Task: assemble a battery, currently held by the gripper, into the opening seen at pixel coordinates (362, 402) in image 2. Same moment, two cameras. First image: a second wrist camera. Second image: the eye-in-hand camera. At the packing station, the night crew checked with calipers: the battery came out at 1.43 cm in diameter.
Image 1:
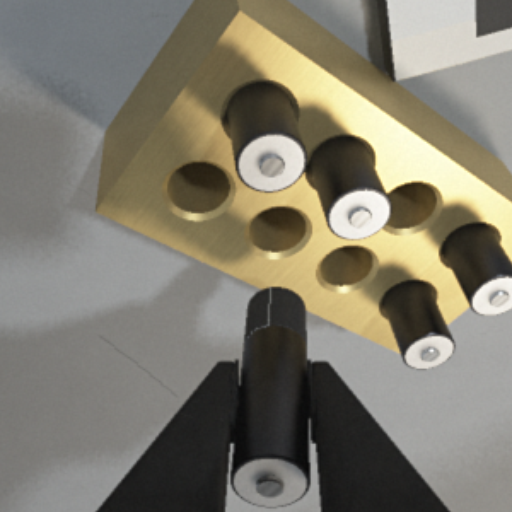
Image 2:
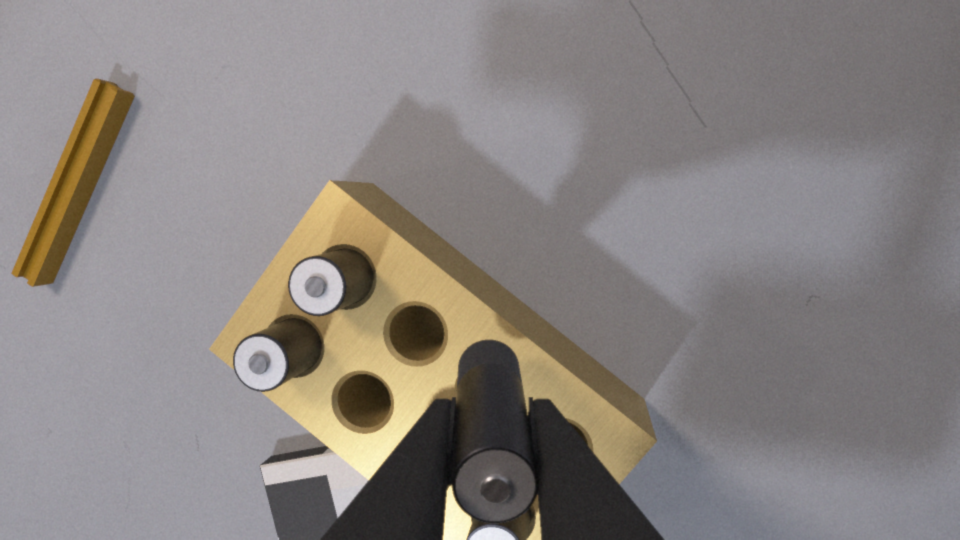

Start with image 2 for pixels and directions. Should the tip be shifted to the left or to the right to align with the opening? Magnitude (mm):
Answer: 36 mm left
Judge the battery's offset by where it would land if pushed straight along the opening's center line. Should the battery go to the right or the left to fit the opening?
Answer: It should go to the left.
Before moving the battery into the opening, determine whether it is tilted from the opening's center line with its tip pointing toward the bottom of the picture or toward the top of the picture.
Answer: Up
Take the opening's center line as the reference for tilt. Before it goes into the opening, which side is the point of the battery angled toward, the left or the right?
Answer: It's angled toward the left.
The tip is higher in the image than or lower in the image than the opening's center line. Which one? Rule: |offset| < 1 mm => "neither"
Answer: Higher
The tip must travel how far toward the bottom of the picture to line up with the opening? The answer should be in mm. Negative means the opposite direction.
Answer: 15
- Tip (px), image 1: (276, 309)
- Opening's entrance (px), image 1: (409, 209)
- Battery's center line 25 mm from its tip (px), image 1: (273, 383)
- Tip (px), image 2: (488, 367)
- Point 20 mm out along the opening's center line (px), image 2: (335, 427)
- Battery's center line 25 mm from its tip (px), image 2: (491, 416)
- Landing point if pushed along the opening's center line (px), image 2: (497, 352)
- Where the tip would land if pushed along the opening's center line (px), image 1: (268, 265)
